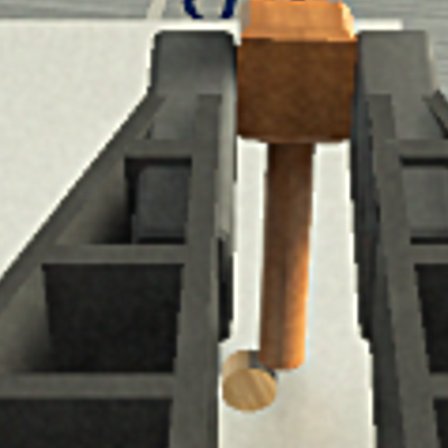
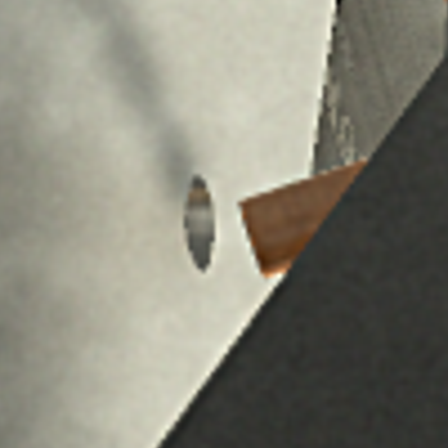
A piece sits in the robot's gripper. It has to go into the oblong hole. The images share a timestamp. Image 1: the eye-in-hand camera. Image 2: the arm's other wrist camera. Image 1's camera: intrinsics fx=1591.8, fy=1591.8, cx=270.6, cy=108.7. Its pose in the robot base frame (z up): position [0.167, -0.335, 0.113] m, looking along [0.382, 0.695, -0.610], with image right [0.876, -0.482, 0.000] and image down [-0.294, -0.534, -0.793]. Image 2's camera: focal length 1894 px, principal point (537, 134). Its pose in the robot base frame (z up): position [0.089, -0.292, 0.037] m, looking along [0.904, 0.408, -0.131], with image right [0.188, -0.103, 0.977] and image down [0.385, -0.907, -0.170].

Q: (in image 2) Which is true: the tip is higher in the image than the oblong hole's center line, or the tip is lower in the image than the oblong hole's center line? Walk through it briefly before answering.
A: Tip at (249, 240), oblong hole at (200, 223)
Gap along the axis ≈ 2.8 mm
Pushed straight in, it lands at (215, 245)
Its miss has a component of 24.7 px down in the image
Scale that way ≈ 12.8 px/mm
Offset = 24.7 / 12.8 = 1.9 mm
Answer: lower
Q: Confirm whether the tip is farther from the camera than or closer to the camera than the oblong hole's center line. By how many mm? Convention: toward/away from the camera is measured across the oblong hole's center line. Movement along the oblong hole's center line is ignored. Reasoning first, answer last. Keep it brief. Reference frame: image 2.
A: Image 2: tip at (249, 240), oblong hole at (200, 223)
Image 1: tip at (280, 353), oblong hole at (249, 379)
Let g be the gap along the axis, d the offset away from image 2's camera, and s the offset downward in image 2
s ≈ 1.9 mm
In image 2 it looks 3.6 mm out along the axis: 0.95 g + 0.31 d = 3.6
In image 1 it looks 3.3 mm across the axis (right is positive): 0.63 d + 0.77 s = 3.3
Solving: g = 2.8 mm, d = 2.9 mm
Answer: farther, 2.9 mm
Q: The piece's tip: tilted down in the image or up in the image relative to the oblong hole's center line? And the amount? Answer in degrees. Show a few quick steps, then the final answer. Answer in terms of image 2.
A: Tip at (249, 240)
10 mm back along its center line: (370, 198)
If it were straight, that would be at (372, 219)
The difference has a component of 20.3 px up in the image
At about 12.71 px/mm, that's 20.3 / 12.71 = 1.6 mm
Its tail end leans asin(1.6 / 10) = 9° that way, so its tip points down in the image
Answer: down, 9°
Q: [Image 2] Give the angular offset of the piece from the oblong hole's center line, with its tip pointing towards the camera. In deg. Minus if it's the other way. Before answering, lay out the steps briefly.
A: If it were straight, the piece would be seen about 73° from end-on
It's seen about 89° from end-on
Its tail end leans 89 - 73 = 16° farther from the camera, so its tip points closer to the camera
Answer: 16
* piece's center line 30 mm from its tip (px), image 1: (293, 73)
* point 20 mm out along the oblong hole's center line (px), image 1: (247, 234)
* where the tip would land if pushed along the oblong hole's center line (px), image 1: (280, 372)
